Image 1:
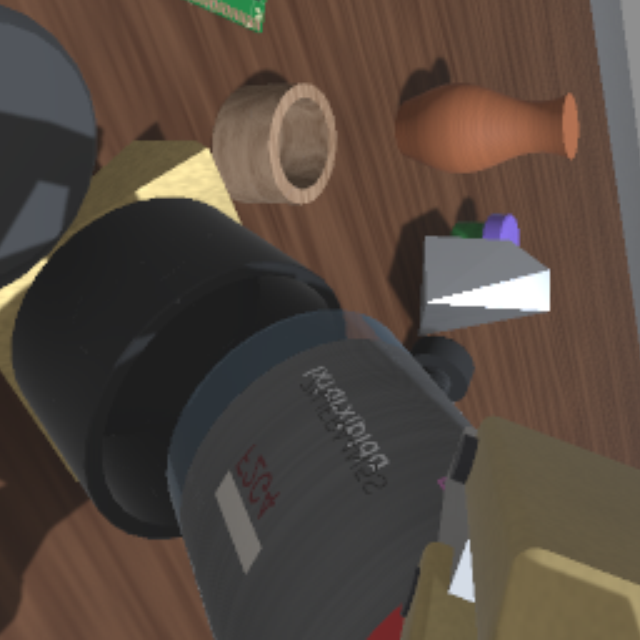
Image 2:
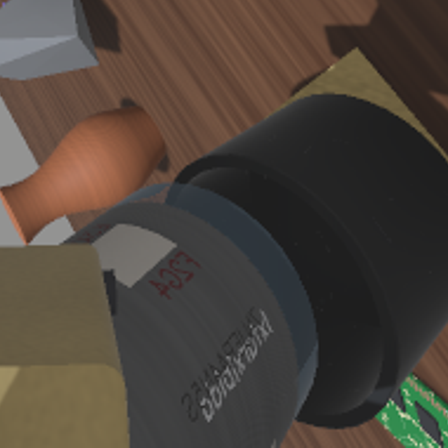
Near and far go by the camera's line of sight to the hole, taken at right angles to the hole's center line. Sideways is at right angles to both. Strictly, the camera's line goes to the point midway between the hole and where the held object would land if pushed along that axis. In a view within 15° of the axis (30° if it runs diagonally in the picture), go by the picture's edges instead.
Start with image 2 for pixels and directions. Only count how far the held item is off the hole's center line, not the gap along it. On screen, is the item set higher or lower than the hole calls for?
higher
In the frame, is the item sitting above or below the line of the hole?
Above
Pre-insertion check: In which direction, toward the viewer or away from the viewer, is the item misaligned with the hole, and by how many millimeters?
Away from the viewer, 5.4 mm
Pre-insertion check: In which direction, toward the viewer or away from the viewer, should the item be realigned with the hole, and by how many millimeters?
Toward the viewer, 5.4 mm
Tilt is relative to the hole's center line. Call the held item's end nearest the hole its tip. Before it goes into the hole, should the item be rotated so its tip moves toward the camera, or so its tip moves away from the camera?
It should be rotated so its tip moves toward the camera.
